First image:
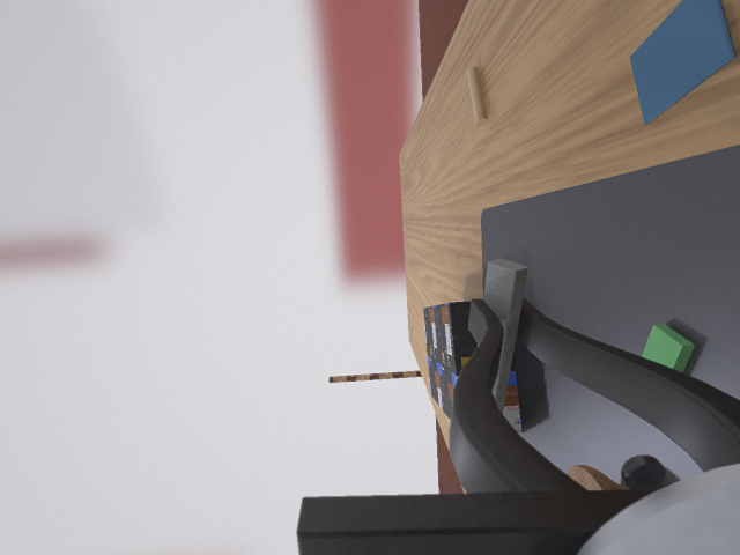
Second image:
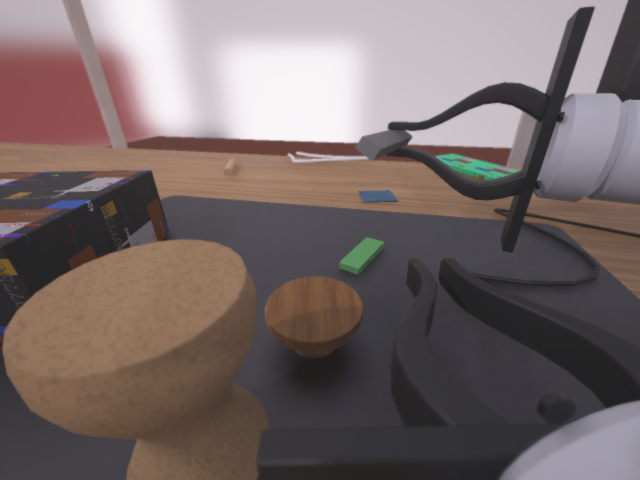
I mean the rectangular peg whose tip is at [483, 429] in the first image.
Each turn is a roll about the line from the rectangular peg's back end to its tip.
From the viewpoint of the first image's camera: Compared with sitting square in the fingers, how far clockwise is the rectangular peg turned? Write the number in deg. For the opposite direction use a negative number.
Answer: -31
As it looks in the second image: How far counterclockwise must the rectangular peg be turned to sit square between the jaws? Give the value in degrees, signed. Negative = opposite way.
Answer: 31
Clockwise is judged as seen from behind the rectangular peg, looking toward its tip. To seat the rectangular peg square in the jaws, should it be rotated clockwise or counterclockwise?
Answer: clockwise
